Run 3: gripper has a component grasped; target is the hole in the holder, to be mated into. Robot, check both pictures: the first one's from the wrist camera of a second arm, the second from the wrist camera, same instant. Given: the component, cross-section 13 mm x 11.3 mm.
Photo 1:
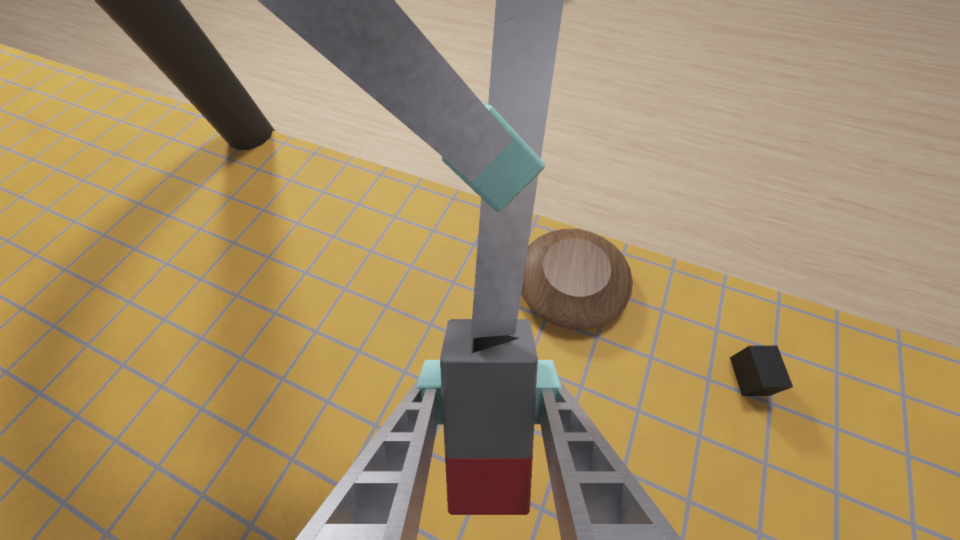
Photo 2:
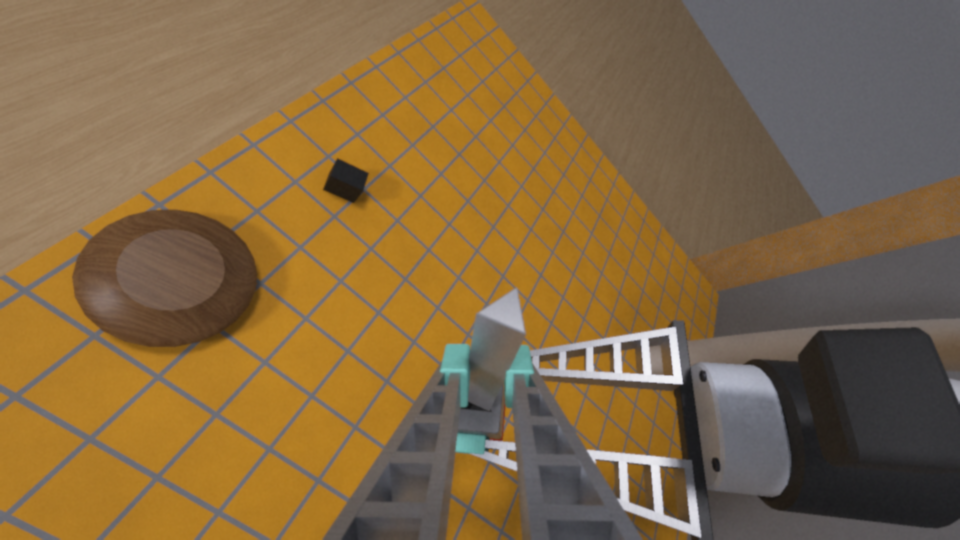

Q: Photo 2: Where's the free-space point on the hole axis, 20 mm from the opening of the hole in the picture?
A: [470, 390]
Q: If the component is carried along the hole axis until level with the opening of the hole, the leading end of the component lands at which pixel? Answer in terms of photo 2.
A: [479, 398]
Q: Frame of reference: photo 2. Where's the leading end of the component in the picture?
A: [479, 396]
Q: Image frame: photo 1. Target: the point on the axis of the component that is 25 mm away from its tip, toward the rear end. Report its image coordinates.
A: [498, 252]
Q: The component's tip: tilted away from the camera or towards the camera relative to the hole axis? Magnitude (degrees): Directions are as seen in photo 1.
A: 8° away
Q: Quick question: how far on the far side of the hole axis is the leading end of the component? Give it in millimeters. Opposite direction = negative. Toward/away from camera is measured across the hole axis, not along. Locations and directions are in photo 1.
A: -2.2
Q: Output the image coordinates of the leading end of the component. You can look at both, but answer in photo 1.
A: [490, 328]
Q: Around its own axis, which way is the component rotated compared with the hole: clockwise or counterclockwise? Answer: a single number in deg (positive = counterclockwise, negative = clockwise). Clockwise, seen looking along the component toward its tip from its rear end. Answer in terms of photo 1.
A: -17
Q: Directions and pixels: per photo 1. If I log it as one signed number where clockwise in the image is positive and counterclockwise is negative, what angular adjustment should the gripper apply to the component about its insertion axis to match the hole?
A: -17°
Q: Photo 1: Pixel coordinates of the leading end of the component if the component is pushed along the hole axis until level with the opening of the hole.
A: [490, 341]
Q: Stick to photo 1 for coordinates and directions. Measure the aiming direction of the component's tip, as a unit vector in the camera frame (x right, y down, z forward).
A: [-0.08, 0.87, 0.49]
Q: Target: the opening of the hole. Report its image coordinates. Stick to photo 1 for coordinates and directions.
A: [488, 337]
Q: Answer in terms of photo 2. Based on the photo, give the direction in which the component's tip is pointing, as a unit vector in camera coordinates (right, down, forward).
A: [-0.10, 0.52, 0.85]
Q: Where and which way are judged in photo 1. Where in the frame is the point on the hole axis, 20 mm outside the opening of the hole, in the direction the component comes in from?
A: [488, 275]
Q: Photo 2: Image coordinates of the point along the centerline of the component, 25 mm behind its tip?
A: [483, 381]
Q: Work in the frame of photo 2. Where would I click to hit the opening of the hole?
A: [474, 398]
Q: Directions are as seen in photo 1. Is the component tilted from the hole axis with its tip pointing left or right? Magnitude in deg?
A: 5° left
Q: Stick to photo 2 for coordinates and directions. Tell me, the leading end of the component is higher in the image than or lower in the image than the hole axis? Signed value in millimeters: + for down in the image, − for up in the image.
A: -0.1
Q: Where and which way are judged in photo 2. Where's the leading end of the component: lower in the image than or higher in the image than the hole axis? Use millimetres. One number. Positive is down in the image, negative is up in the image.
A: -0.1
